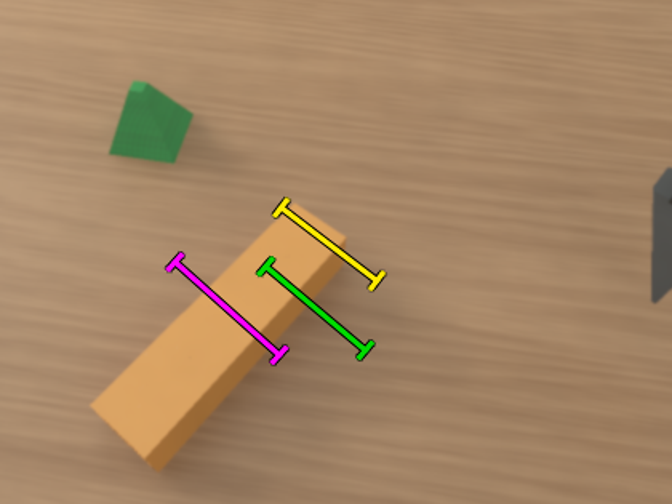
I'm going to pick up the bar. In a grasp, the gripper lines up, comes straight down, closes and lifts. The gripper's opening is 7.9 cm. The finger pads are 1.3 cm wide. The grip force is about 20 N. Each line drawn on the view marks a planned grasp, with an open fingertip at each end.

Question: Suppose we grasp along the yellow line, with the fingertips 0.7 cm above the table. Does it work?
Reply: Yes
